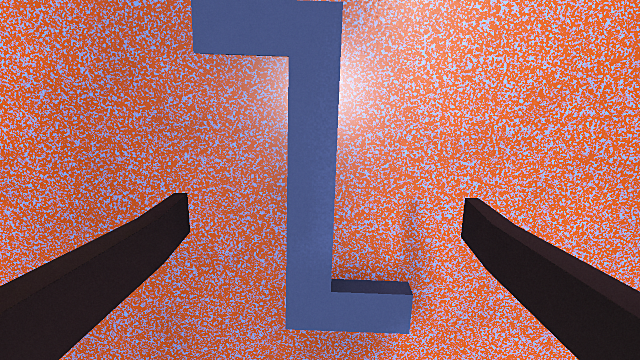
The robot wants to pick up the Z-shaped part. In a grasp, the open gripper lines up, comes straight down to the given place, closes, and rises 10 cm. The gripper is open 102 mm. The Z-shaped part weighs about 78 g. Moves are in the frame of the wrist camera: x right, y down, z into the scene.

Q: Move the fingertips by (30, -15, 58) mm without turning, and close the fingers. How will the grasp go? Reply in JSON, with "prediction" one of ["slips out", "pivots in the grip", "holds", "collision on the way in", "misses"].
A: {"prediction": "holds"}

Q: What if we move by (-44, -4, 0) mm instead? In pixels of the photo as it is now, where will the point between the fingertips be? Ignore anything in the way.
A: (206, 203)

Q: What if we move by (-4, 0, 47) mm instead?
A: (315, 207)
